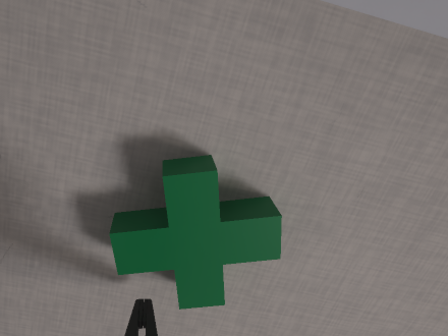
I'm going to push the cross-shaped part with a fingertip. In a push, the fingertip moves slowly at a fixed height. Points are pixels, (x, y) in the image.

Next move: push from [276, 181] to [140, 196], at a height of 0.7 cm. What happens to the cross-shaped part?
It slides, and turns counterclockwise by about 50° (seen from above).
